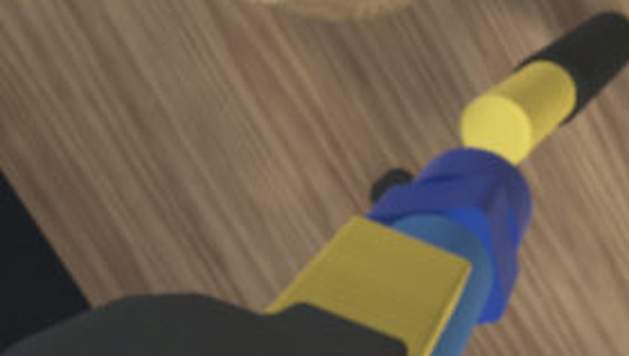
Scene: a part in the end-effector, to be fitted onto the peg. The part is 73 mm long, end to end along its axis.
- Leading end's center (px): (473, 202)
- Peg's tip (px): (492, 133)
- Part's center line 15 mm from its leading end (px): (453, 235)
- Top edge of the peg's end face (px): (491, 103)
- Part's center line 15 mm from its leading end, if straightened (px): (440, 233)
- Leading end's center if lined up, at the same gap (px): (434, 180)
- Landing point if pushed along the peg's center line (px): (526, 152)
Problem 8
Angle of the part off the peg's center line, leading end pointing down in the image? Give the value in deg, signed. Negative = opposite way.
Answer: -1.2
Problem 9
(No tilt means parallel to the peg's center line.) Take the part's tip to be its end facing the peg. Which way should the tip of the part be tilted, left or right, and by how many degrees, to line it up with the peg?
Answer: Right, 8.8 degrees
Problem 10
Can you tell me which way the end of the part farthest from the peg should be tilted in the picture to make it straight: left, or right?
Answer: Left
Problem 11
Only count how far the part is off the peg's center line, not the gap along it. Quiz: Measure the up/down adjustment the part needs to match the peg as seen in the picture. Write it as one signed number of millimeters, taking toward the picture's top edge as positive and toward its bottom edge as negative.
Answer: +4.1 mm
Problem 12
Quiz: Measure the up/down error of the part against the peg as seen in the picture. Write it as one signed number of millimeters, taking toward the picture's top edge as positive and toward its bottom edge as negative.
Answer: -4.1 mm
